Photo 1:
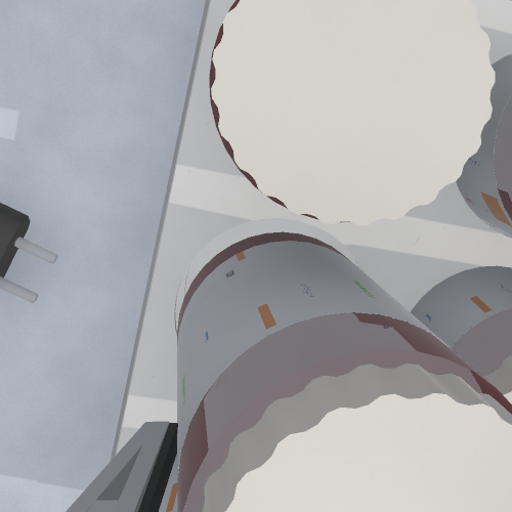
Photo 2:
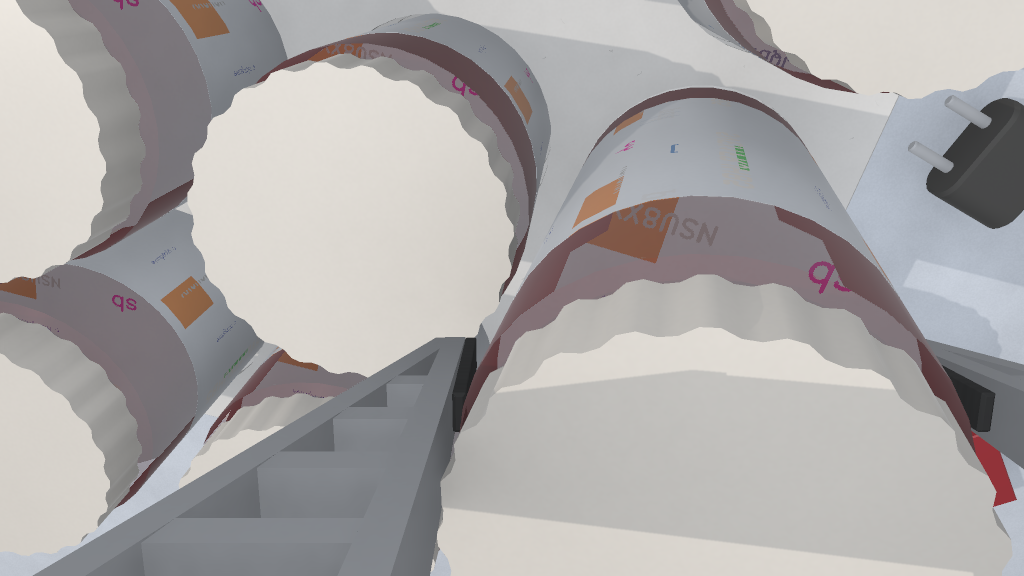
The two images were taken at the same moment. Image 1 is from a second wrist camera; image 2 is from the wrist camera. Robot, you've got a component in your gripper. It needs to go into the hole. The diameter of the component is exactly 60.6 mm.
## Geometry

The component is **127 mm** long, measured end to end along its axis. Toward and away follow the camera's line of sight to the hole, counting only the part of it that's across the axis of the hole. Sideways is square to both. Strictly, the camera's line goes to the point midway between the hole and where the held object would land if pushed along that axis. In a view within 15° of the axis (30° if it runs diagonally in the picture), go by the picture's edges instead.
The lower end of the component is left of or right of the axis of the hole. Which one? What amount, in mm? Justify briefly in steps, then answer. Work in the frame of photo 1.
Leading end at x=277, y=327, hole at x=275, y=315
Gap along the axis ≈ 6.4 mm
Pushed straight in, it lands at x=277, y=321
Its miss has a component of 2.4 px right
Scale that way ≈ 3.16 px/mm
Offset = 2.4 / 3.16 = 0.8 mm
So: 0.8 mm right

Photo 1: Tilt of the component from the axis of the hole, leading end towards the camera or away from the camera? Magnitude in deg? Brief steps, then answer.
Leading end at x=277, y=327
50 mm back along its center line: x=305, y=387
If it were straight, that would be at x=279, y=389
The difference has a component of 0.6 px towards the camera
At about 3.94 px/mm, that's 0.6 / 3.94 = 0.2 mm
Its back end leans asin(0.2 / 50) = 0° that way
So: 0°

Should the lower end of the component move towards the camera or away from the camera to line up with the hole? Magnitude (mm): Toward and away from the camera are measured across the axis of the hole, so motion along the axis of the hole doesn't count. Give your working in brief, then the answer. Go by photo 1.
Photo 1: leading end at x=277, y=327, hole at x=275, y=315
Photo 2: leading end at x=692, y=204, hole at x=691, y=203
Let g be the gap along the axis, d the offset away from photo 1's camera, and s the offset to the right in photo 1
s ≈ 0.8 mm
In photo 1 it looks 3.7 mm out along the axis: 0.28 g + 0.96 d - 0.01 s = 3.7
In photo 2 it looks 0.2 mm out along the axis: 0.33 g - 0.84 d - 0.42 s = 0.2
Solving: g = 6.6 mm, d = 1.9 mm
So: 1.9 mm towards
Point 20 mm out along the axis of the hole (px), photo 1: x=275, y=335
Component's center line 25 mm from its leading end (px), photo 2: x=693, y=236
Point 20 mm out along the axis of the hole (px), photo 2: x=702, y=228
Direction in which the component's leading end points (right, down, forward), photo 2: [0.22, -0.41, 0.89]
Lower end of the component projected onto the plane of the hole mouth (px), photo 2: x=689, y=196
